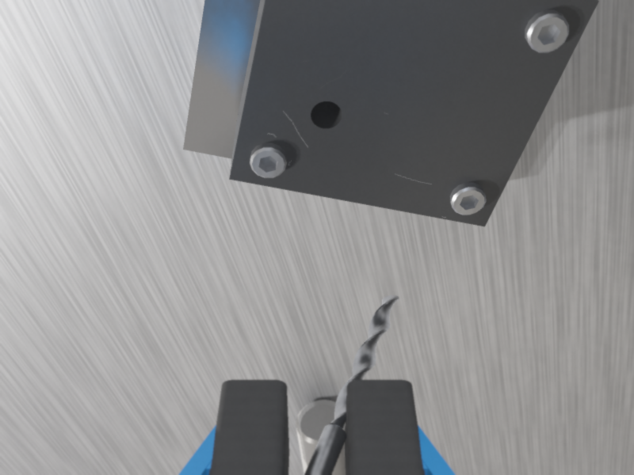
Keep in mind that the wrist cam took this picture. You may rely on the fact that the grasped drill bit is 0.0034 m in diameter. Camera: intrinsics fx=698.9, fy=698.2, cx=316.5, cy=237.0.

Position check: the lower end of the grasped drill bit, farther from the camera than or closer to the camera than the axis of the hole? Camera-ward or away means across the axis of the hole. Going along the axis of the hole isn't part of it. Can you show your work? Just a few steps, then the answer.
Leading end at (390, 299), hole at (326, 115)
Gap along the axis ≈ 8.5 mm
Pushed straight in, it lands at (385, 266)
Its miss has a component of 156.0 px farther from the camera
Scale that way ≈ 4.78 px/mm
Offset = 156.0 / 4.78 = 32.6 mm
Answer: farther
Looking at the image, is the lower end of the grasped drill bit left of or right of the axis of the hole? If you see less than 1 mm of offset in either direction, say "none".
right
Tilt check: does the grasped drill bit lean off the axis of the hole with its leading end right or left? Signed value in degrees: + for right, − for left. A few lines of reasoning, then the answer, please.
Leading end at (390, 299)
30 mm back along its center line: (334, 433)
If it were straight, that would be at (412, 449)
The difference has a component of 75.5 px left
At about 7.12 px/mm, that's 75.5 / 7.12 = 10.6 mm
Its rear end leans asin(10.6 / 30) = 21° that way, so its leading end points right
Answer: 21
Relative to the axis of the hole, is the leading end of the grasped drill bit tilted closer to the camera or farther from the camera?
farther
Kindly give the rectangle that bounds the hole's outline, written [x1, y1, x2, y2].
[310, 101, 341, 128]
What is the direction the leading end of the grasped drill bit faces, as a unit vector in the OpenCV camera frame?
[0.34, -0.57, 0.75]
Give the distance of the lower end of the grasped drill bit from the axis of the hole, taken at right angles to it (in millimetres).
33.4
